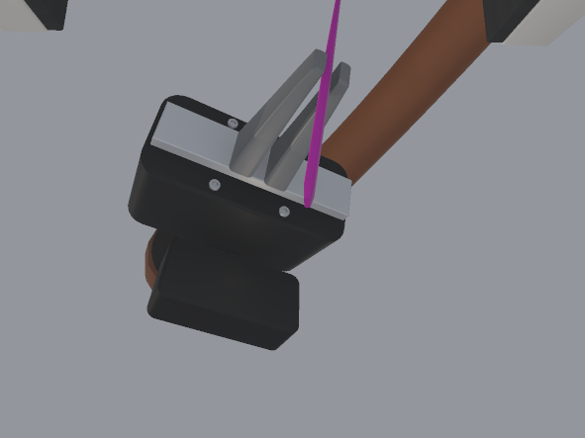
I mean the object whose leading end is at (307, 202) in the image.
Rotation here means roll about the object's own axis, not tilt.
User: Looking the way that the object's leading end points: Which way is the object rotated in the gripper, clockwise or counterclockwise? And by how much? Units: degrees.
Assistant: clockwise, 29 deg
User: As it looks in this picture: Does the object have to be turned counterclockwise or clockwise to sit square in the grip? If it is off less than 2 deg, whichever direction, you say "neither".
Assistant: clockwise
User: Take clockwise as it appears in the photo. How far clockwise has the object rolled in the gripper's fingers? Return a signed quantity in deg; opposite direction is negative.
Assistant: -29
